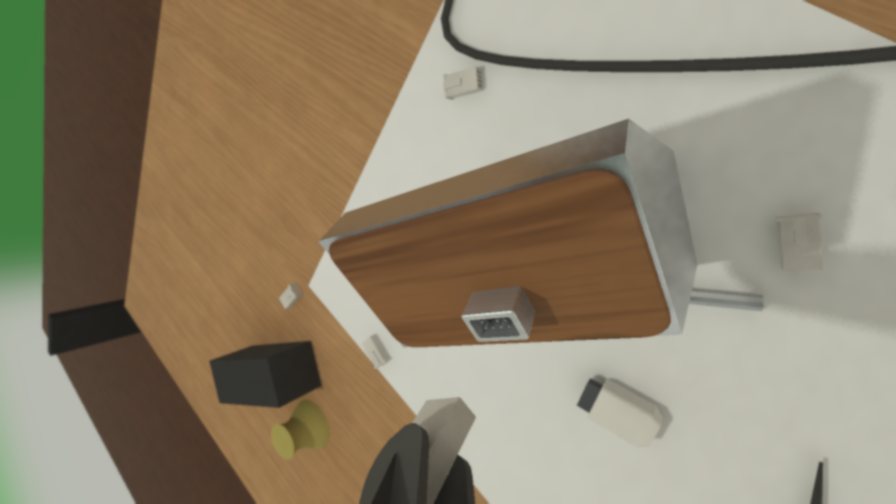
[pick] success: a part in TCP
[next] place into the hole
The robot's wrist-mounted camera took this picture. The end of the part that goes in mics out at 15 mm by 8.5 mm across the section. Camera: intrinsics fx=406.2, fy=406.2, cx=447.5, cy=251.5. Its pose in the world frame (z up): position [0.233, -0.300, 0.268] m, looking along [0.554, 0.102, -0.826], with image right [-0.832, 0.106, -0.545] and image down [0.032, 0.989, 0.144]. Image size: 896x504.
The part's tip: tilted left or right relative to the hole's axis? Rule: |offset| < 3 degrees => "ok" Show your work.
Tip at [450, 408]
10 mm back along its center line: [433, 438]
If it were straight, that would be at [438, 441]
The difference has a component of 4.9 px left
At about 3.72 px/mm, that's 4.9 / 3.72 = 1.3 mm
Its rear end leans asin(1.3 / 10) = 7° that way, so its tip points right
=> right
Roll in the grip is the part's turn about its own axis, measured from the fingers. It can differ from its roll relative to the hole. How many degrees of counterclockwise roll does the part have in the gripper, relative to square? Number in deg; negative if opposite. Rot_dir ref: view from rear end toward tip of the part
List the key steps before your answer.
Across its tip, its midline runs from [442, 397] to [459, 418]
Square in the fingers, that would run from [440, 398] to [460, 418]
So it's rolled about 8° clockwise
=> -8
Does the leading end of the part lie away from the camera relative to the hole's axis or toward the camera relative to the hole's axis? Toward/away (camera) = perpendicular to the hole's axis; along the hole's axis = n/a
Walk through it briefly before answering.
Tip at [450, 408], hole at [494, 328]
Gap along the axis ≈ 29.8 mm
Pushed straight in, it lands at [481, 329]
Its miss has a component of 5.9 px away from the camera
Scale that way ≈ 1.78 px/mm
Offset = 5.9 / 1.78 = 3.3 mm
=> away
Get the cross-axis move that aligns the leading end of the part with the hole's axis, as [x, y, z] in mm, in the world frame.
[-5.1, -0.8, 0.1]
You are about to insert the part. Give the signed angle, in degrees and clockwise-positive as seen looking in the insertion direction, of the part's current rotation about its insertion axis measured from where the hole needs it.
-13°
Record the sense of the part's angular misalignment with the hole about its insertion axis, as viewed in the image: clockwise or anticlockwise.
anticlockwise
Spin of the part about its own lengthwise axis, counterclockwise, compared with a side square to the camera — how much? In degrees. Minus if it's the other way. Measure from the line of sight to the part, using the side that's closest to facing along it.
-33
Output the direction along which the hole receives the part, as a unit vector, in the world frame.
[0.07, -0.52, -0.85]
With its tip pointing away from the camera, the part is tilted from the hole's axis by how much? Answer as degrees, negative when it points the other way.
3
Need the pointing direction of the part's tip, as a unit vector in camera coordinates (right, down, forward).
[0.46, -0.55, 0.70]
